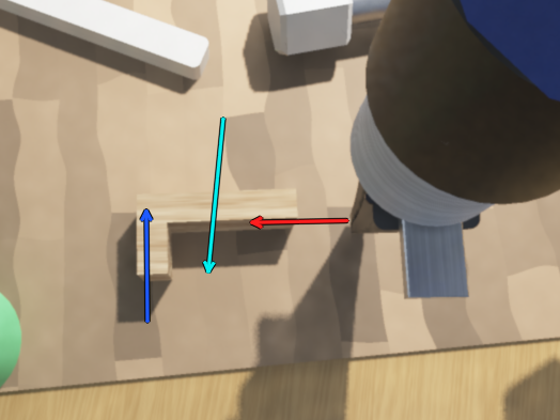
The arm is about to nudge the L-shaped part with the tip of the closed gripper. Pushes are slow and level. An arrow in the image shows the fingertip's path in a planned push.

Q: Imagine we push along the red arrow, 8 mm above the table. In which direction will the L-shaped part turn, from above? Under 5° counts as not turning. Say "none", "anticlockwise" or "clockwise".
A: none
